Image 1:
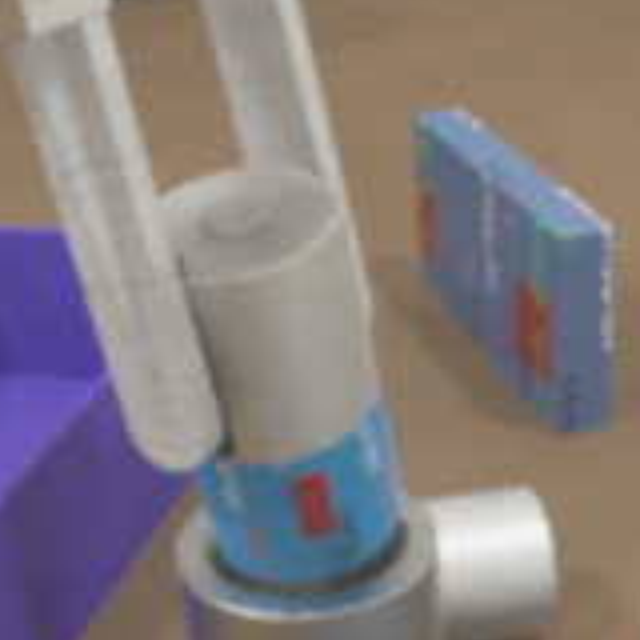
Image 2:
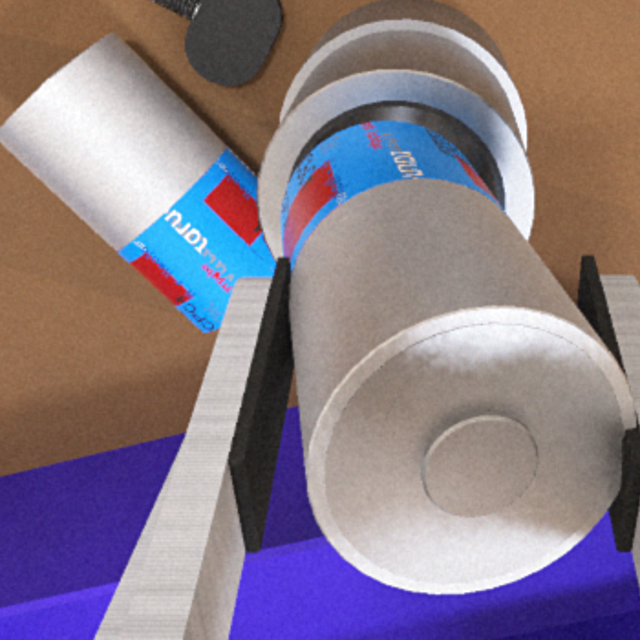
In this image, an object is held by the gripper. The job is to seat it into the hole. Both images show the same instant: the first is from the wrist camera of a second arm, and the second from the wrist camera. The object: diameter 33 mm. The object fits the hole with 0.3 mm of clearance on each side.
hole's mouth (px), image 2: (396, 206)
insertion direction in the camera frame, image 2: [0.01, -0.31, 0.95]
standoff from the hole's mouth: 3.3 mm
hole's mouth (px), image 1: (305, 539)
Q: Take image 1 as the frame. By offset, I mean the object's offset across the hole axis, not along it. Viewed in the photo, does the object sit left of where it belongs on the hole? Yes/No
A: No
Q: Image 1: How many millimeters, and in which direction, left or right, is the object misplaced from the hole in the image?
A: 0.7 mm, right
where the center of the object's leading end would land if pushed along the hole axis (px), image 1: (308, 533)
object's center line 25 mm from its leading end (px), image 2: (410, 288)
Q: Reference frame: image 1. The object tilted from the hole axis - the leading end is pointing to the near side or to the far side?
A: far side
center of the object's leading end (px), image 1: (307, 517)
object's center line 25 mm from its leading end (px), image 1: (280, 405)
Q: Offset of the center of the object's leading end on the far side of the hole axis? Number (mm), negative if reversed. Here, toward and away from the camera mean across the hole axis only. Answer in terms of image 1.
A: 2.0
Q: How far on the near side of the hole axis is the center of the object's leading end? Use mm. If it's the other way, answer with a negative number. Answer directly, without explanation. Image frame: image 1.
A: -2.0
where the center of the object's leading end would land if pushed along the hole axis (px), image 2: (383, 209)
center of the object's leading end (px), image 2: (382, 217)
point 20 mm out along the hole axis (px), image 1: (297, 439)
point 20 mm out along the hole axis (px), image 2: (390, 259)
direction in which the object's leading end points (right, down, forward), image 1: [0.19, 0.80, 0.57]
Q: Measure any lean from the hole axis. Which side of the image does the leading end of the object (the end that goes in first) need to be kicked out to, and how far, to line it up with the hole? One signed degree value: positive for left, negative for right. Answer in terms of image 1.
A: 7°
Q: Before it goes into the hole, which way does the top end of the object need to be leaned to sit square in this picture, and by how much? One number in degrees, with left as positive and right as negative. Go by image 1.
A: -7°
